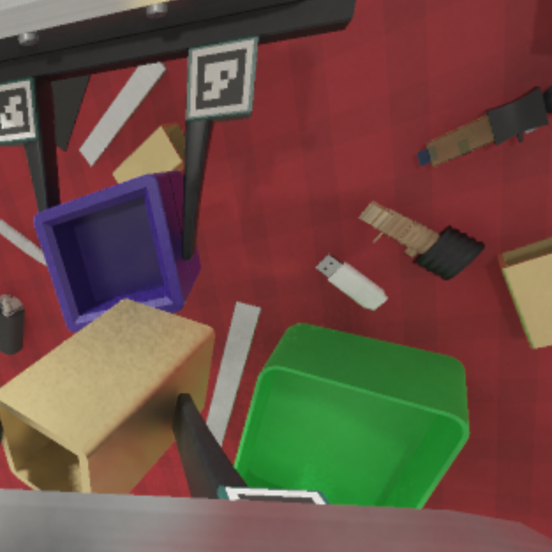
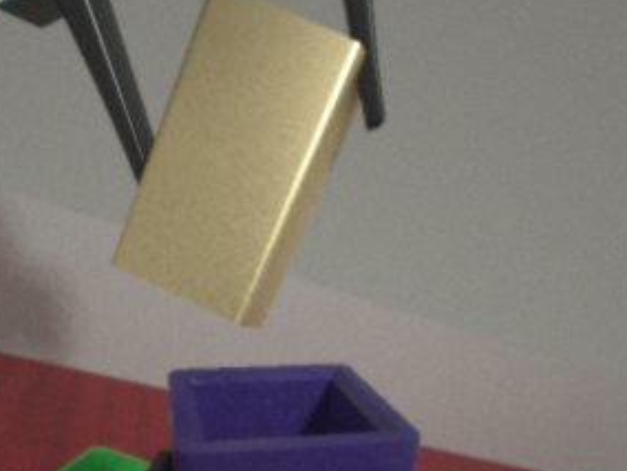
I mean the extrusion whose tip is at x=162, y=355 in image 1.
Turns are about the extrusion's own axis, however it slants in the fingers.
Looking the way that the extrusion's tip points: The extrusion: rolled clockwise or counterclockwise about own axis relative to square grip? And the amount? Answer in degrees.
6 degrees counterclockwise

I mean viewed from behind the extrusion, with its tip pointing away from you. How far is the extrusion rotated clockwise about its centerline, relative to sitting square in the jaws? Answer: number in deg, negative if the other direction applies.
-6

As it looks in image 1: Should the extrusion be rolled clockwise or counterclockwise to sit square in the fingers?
Clockwise

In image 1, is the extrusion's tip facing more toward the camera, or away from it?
Away

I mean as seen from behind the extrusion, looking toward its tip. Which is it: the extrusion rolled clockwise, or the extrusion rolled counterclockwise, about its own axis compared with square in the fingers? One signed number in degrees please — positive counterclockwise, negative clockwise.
6
